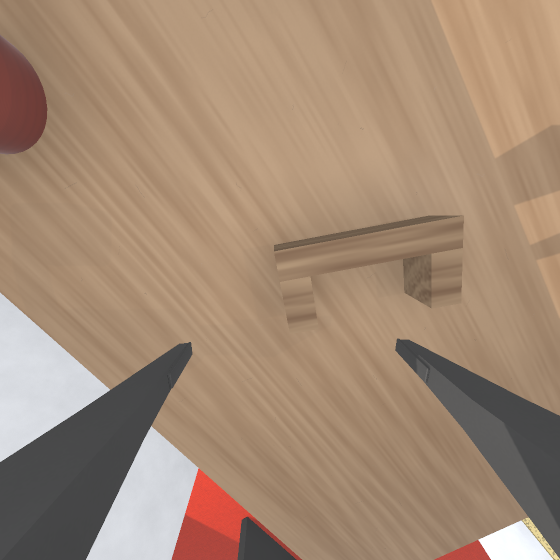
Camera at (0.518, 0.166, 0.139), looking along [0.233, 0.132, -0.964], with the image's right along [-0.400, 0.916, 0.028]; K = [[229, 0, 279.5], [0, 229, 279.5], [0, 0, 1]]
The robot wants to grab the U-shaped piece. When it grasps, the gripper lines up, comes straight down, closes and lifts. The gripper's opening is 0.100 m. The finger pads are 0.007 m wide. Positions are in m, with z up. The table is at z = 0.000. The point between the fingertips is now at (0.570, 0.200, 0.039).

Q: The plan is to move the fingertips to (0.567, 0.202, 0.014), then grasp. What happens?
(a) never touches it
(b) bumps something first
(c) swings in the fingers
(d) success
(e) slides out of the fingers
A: d

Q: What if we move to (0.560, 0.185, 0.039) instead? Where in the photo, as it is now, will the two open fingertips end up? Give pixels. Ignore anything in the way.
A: (167, 319) and (380, 316)
